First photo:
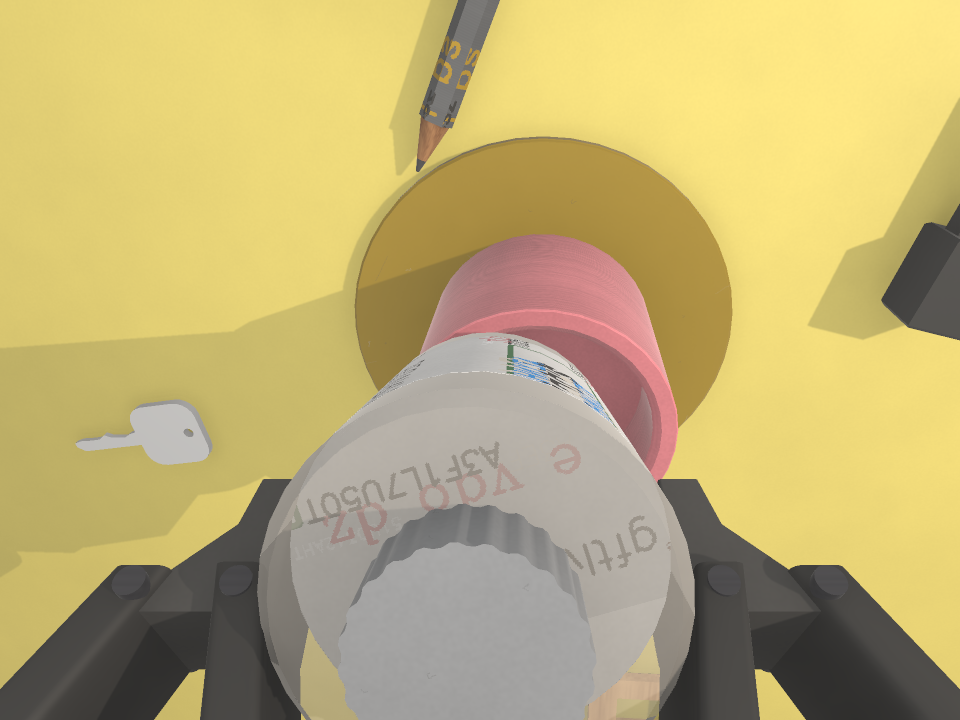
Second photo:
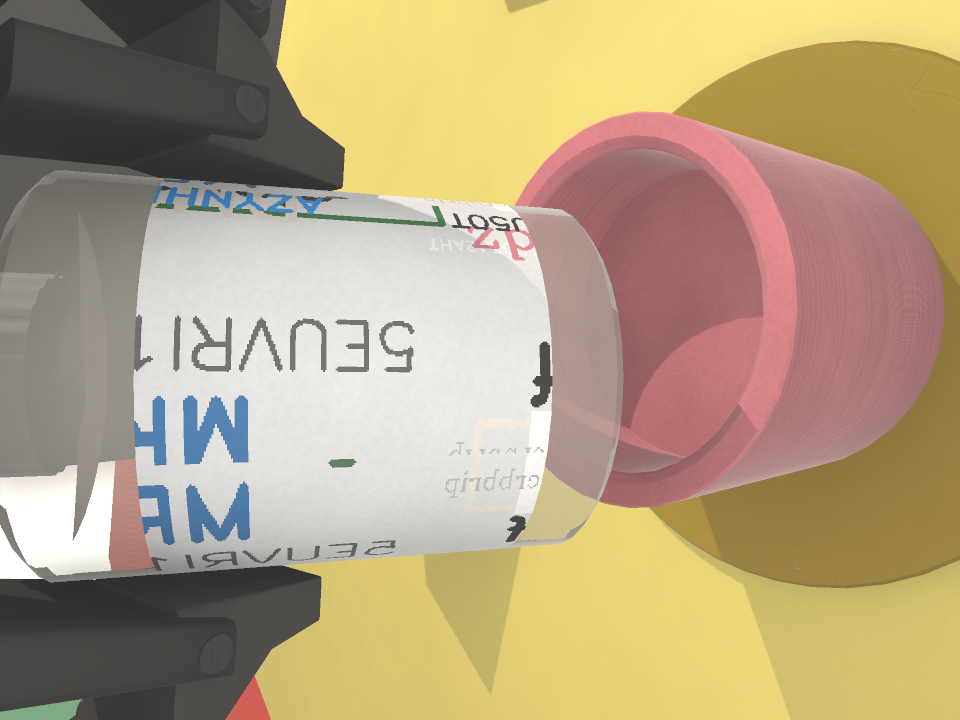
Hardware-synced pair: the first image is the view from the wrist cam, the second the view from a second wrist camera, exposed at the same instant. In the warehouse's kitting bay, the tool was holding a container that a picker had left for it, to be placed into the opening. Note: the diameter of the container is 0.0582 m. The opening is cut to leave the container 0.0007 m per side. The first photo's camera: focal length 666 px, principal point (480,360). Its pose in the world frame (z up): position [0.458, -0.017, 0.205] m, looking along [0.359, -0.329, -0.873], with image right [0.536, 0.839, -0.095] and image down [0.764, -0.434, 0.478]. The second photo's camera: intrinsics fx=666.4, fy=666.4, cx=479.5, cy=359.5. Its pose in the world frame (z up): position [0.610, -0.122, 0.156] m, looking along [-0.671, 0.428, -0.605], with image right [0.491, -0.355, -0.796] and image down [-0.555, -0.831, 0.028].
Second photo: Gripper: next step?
Tilt the container's tail end 20.8° closer to the camera, pivoting on its leading end. Shift the container 11 mm up in the image and 3 mm closer to the camera. Then guide it straight in.
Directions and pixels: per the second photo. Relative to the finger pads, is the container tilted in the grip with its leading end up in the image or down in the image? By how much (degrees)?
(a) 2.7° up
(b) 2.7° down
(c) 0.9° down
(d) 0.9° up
a
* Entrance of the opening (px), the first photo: (536,435)
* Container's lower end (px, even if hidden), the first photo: (490,450)
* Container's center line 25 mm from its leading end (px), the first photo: (486,483)
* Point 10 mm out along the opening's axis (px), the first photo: (535,459)
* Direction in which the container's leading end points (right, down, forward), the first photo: [0.05, -0.14, 0.99]
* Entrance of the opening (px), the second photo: (606,313)
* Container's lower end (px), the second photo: (549,375)
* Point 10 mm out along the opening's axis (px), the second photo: (567,312)
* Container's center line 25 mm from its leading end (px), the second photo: (411,375)
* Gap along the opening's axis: 12 mm
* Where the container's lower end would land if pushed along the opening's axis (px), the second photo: (595,372)
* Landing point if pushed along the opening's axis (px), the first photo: (494,423)
